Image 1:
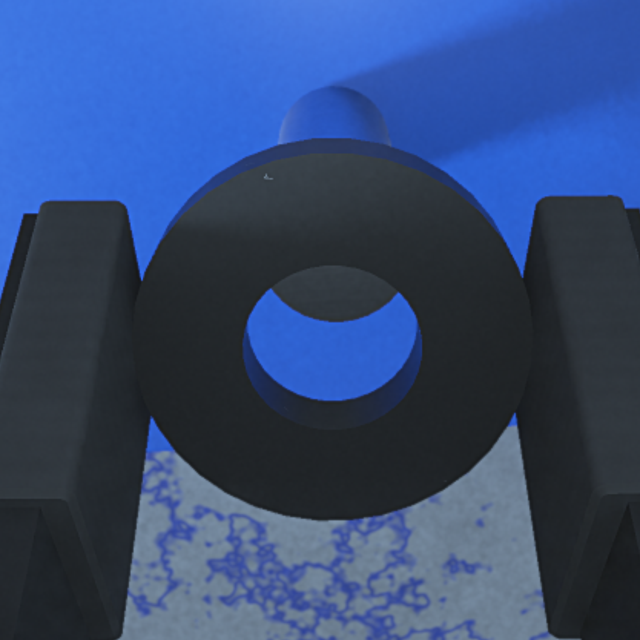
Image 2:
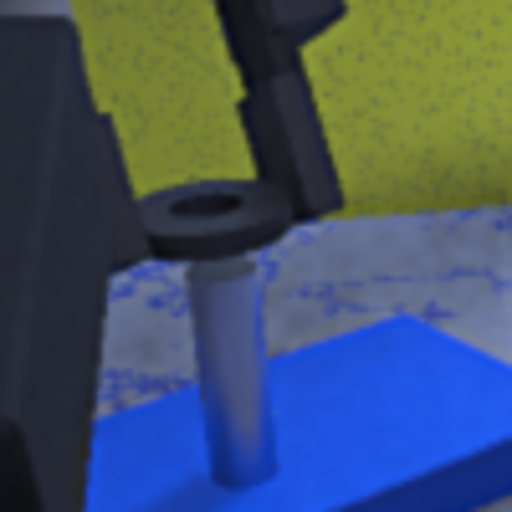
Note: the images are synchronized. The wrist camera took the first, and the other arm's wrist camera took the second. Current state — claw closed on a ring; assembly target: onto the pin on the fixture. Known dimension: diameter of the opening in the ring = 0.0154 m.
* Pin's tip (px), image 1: (336, 250)
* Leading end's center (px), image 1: (332, 324)
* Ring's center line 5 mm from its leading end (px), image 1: (332, 346)
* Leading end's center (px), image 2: (209, 232)
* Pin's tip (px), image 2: (220, 269)
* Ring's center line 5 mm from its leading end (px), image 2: (206, 209)
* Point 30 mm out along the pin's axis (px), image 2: (204, 127)
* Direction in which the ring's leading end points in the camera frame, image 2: [0.09, 0.94, 0.32]
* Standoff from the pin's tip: 0.0065 m
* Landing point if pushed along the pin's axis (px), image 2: (212, 261)
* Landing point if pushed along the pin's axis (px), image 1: (332, 299)

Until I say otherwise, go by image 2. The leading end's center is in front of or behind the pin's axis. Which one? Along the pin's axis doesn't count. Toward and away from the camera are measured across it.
Behind

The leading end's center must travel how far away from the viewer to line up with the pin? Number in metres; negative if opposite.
-0.0047

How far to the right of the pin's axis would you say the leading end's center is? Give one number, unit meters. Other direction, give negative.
-0.0015
